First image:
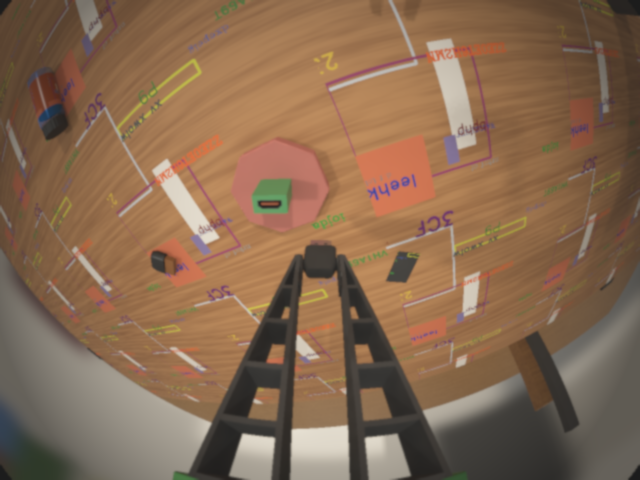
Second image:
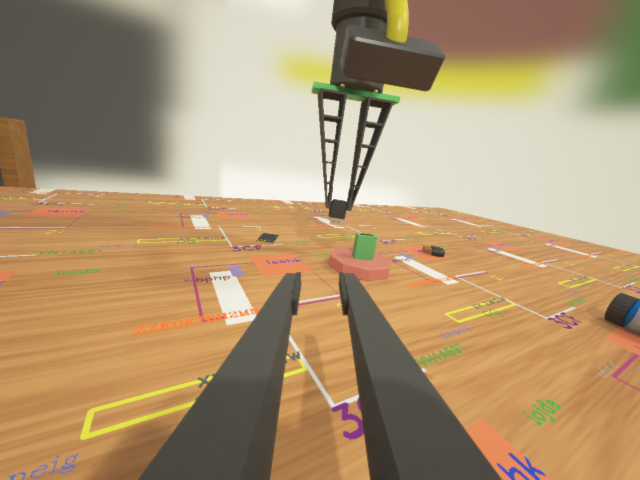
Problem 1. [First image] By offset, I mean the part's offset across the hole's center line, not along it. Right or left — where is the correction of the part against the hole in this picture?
Left

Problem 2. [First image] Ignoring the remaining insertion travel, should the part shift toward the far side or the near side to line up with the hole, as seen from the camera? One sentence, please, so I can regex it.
It should shift toward the near side.

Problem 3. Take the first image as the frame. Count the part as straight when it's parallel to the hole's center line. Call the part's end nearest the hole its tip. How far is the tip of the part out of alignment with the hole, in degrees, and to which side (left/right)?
2 degrees, right

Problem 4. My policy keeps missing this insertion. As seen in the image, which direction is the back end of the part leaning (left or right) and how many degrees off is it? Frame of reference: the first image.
Left, 2 degrees
